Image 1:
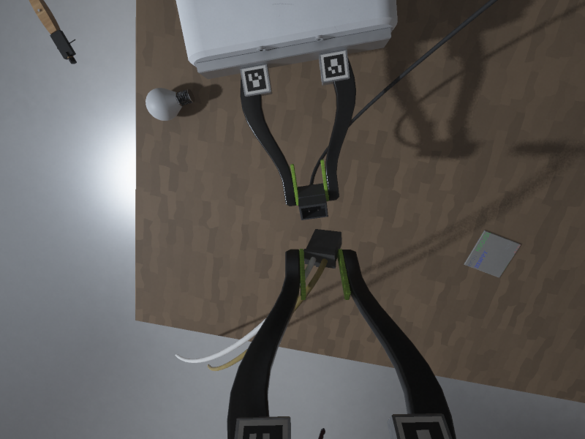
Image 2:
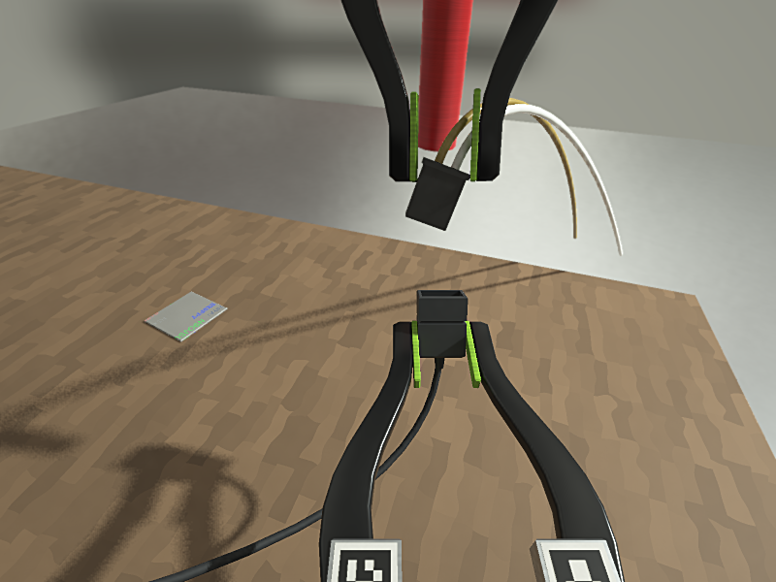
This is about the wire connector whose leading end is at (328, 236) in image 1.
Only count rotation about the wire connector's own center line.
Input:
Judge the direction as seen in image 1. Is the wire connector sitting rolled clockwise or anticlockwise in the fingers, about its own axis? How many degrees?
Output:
anticlockwise, 8 degrees
